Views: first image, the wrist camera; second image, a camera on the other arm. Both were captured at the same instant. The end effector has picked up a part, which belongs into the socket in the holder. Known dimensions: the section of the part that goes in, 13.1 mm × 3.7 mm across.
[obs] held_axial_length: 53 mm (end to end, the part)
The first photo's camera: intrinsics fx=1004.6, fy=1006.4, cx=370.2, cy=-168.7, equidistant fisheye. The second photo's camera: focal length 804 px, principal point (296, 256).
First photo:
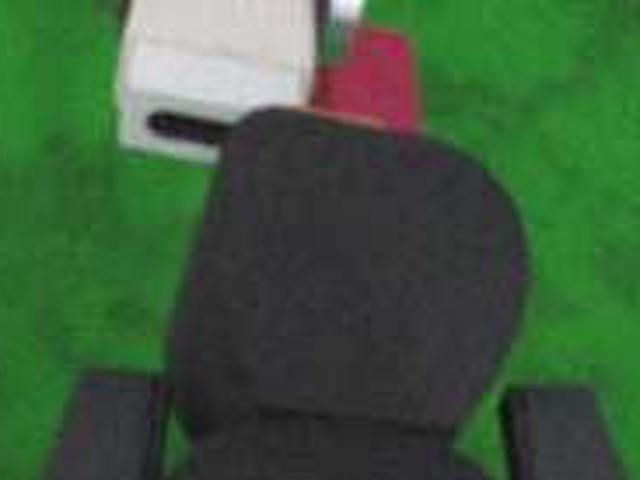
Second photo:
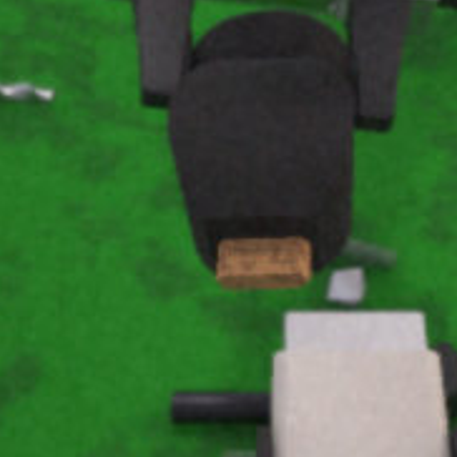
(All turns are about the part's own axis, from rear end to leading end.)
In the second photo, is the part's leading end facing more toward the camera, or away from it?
toward
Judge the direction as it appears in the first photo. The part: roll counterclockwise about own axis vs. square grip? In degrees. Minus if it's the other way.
-11
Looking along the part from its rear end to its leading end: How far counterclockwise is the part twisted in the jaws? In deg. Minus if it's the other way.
-11
